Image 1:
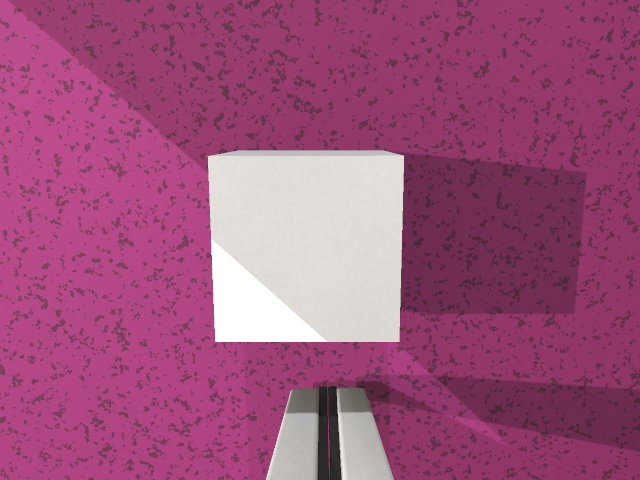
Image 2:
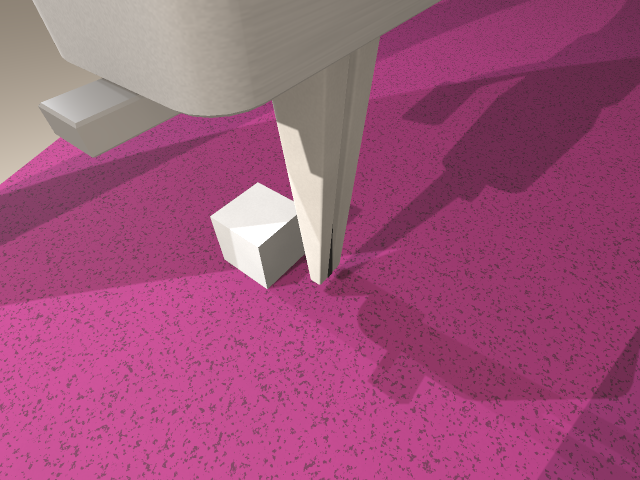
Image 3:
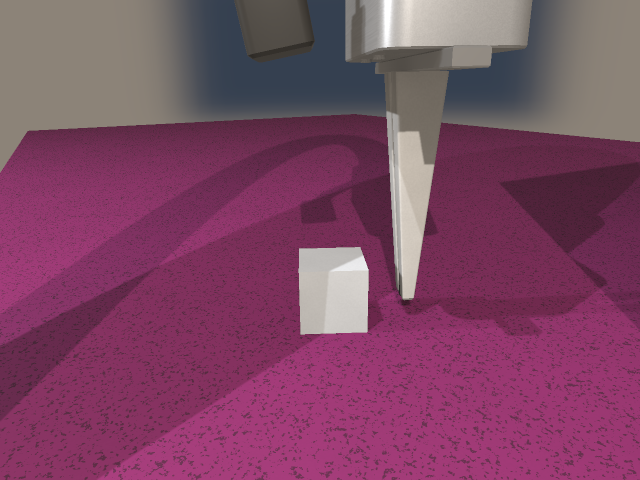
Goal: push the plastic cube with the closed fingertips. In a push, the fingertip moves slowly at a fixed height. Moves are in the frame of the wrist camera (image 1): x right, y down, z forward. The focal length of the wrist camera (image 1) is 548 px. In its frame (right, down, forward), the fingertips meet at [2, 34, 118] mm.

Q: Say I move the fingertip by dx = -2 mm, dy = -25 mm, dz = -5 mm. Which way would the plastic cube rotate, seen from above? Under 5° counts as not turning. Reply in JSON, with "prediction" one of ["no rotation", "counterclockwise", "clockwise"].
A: {"prediction": "no rotation"}
